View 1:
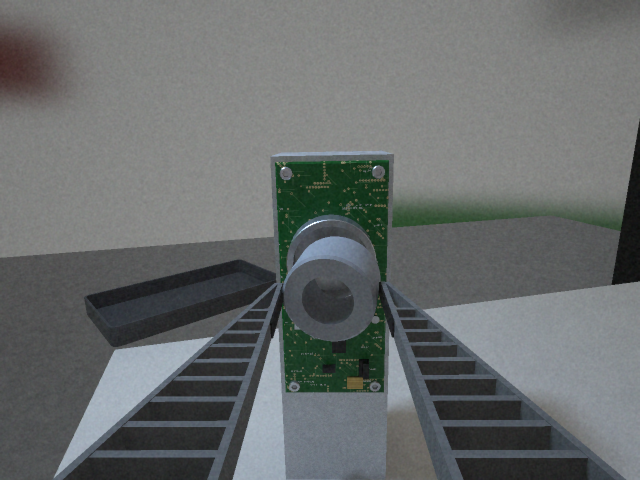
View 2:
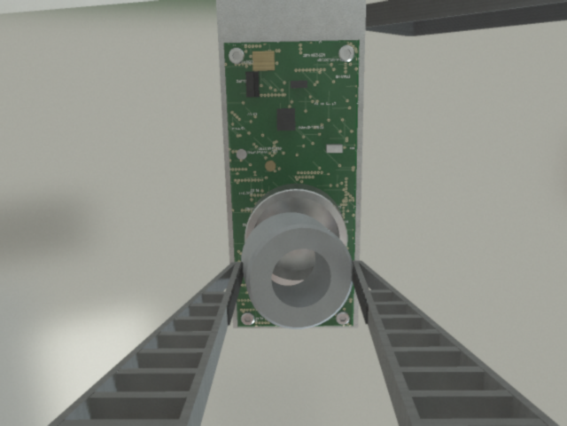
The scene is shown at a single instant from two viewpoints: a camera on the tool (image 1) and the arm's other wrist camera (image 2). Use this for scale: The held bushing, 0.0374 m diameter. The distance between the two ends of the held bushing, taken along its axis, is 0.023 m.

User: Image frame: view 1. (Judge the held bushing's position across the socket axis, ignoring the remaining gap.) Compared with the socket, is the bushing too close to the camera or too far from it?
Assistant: Too close
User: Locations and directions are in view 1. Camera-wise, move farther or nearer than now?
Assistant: Farther
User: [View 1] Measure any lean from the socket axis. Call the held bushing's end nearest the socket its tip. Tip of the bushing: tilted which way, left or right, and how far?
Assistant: 11.0° to the right
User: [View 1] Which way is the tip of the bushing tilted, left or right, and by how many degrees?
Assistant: Right, 11.0 degrees
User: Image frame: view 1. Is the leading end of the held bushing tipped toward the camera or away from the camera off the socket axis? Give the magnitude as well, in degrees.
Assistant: Toward, 4.2°
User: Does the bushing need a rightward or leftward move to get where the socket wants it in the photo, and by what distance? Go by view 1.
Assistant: Leftward, 3 mm
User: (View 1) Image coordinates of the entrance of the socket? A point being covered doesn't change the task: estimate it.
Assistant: (331, 263)
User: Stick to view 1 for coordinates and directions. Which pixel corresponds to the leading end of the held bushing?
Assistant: (337, 276)
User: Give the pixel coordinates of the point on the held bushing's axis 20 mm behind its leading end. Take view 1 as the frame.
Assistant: (329, 297)
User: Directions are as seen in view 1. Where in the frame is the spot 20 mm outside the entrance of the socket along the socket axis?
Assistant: (331, 277)
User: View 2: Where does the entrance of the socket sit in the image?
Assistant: (296, 239)
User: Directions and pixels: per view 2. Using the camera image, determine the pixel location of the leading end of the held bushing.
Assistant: (289, 259)
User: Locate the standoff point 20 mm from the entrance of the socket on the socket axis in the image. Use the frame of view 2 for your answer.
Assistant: (296, 255)
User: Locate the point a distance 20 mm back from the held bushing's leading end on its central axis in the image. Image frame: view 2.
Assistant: (299, 275)
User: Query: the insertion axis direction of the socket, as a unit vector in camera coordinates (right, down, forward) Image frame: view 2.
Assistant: [0.02, -0.25, 0.97]
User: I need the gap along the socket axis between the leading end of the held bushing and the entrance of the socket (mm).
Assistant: 22 mm
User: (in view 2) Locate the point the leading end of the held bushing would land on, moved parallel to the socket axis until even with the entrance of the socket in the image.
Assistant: (289, 242)
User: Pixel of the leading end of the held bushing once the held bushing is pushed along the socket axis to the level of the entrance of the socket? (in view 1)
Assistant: (336, 261)
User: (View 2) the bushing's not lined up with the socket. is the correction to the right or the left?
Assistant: to the right
